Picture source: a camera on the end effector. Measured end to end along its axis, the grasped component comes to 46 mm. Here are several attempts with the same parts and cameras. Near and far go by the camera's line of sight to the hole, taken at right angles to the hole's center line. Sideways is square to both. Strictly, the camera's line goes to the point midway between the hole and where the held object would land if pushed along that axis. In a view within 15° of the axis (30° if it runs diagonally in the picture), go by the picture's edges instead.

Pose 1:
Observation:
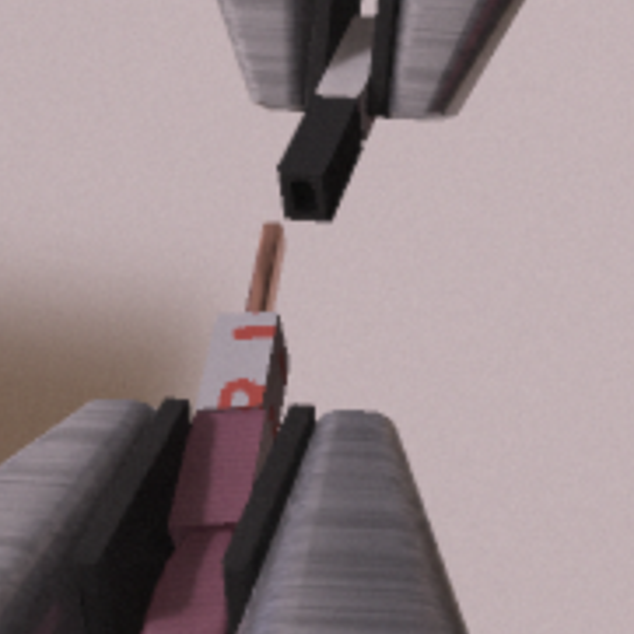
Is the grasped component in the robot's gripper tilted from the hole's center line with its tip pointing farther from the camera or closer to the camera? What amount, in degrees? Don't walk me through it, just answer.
closer, 2°

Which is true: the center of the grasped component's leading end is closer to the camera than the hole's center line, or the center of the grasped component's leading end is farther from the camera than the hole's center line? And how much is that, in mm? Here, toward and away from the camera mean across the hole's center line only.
closer, 2.2 mm

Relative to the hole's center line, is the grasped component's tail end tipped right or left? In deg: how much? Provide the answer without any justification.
right, 11°

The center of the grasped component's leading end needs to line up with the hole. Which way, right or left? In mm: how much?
right, 1.1 mm

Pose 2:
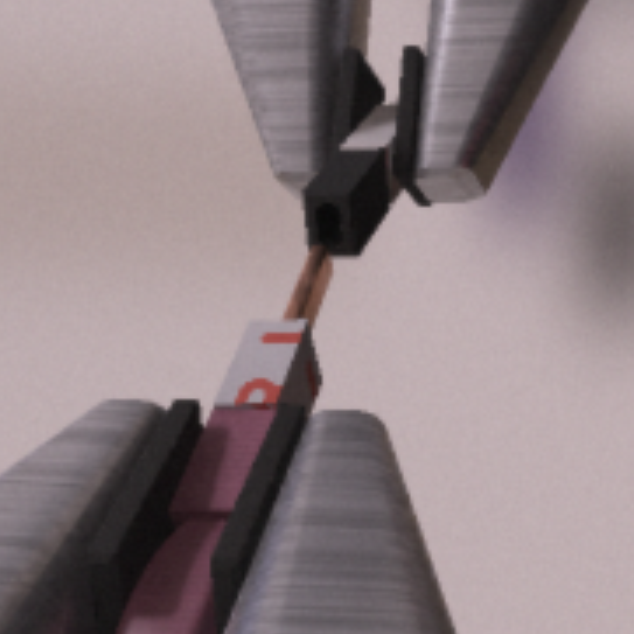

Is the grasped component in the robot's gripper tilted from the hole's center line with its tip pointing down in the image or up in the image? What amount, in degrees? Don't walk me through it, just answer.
up, 18°

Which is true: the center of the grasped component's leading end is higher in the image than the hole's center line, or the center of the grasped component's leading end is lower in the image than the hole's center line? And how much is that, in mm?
lower, 3.3 mm

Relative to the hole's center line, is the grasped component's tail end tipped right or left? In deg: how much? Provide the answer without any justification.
0°

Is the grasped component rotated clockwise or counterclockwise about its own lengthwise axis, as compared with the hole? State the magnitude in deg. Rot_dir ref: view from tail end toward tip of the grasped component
0°

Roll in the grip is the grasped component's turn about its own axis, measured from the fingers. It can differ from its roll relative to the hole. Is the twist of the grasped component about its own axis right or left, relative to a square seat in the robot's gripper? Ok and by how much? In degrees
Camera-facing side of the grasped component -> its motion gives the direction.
left, 5°

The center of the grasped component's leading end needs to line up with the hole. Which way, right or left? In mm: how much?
right, 0.7 mm

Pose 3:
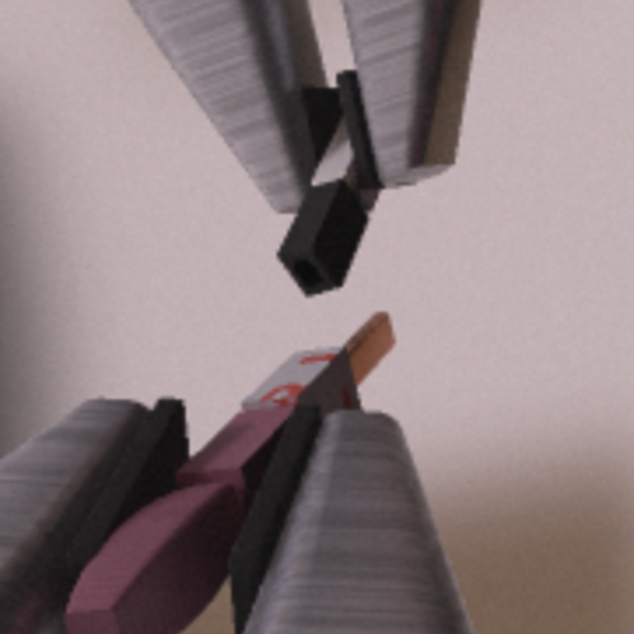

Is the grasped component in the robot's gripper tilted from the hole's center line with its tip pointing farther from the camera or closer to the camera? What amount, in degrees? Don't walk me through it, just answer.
farther, 16°

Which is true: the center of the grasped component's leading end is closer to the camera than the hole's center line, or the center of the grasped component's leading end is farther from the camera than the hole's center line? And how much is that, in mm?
closer, 16.3 mm

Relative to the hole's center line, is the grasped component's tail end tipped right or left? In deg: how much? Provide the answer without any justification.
left, 15°

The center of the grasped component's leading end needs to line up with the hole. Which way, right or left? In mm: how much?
left, 10.1 mm

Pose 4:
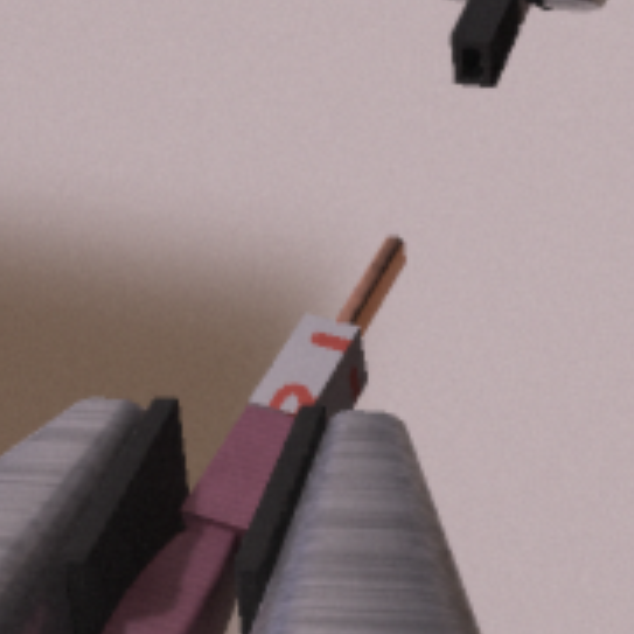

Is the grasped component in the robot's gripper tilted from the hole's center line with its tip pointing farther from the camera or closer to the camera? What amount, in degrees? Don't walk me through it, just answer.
closer, 6°

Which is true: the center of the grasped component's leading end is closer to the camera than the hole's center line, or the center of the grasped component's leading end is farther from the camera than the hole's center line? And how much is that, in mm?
farther, 1.0 mm

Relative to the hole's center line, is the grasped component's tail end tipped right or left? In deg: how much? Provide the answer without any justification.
left, 6°

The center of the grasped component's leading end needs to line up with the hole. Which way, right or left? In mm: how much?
left, 1.0 mm

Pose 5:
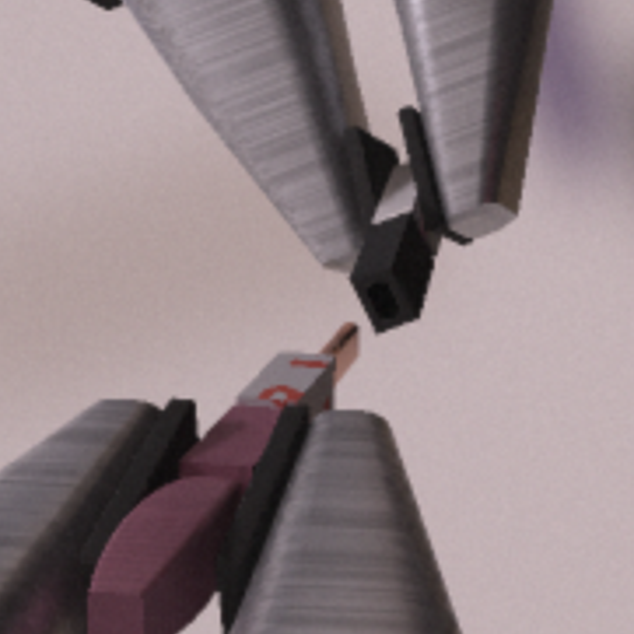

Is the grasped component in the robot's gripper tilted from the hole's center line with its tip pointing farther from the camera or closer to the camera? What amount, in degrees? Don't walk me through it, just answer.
farther, 6°

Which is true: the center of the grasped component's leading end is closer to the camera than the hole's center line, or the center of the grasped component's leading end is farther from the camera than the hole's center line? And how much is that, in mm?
farther, 1.7 mm

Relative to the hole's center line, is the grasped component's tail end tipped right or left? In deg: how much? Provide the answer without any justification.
left, 10°

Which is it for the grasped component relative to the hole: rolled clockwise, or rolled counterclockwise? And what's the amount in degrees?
clockwise, 23°

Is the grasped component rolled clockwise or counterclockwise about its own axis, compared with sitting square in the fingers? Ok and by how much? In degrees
0°

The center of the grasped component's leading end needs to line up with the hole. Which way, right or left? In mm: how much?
right, 1.9 mm

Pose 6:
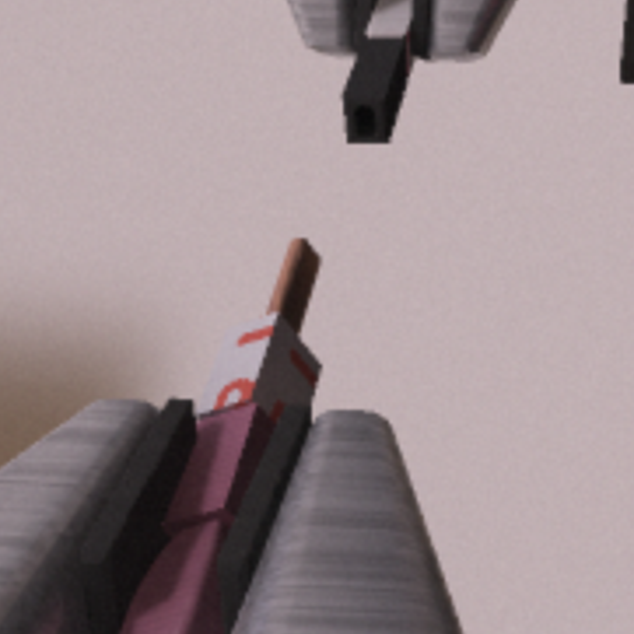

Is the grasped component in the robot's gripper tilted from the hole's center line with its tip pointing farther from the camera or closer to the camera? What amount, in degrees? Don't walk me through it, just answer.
closer, 1°

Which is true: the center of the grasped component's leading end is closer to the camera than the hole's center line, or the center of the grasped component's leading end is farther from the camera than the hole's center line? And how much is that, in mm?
closer, 3.1 mm

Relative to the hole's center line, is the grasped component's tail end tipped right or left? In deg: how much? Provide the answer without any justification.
right, 2°

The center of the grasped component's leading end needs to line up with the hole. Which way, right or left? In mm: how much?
right, 1.4 mm

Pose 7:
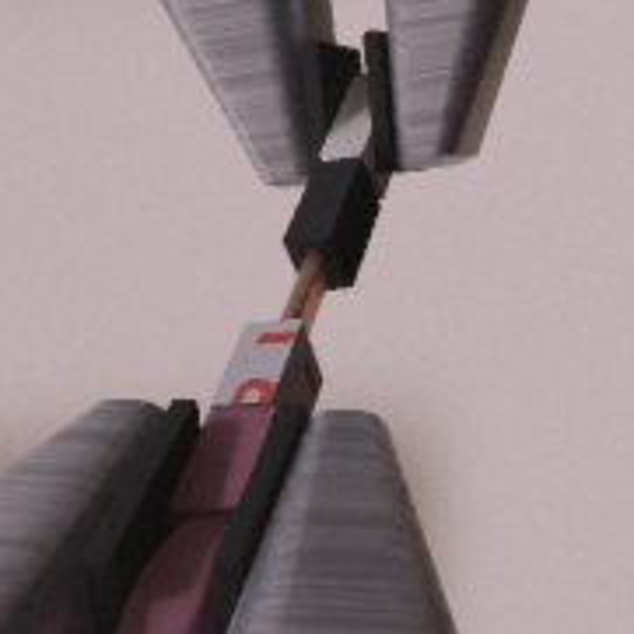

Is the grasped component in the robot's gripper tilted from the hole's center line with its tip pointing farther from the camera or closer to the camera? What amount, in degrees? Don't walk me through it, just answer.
farther, 1°

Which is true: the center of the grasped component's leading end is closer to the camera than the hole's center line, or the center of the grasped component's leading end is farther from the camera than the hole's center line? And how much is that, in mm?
closer, 1.1 mm

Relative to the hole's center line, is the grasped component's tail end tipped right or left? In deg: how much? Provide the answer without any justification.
0°

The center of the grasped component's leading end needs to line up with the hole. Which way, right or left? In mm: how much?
left, 0.1 mm

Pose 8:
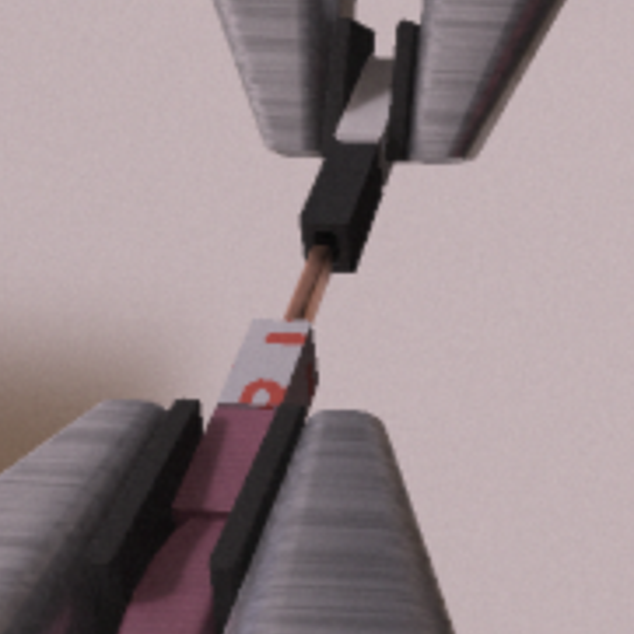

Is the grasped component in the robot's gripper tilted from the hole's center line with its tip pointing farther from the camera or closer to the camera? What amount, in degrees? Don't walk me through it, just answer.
0°

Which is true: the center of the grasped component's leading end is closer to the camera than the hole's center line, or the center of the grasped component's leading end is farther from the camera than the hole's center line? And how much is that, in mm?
0.0 mm

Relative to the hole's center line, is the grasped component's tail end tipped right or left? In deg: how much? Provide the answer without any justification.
0°

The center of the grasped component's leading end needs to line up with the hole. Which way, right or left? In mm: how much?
0.0 mm
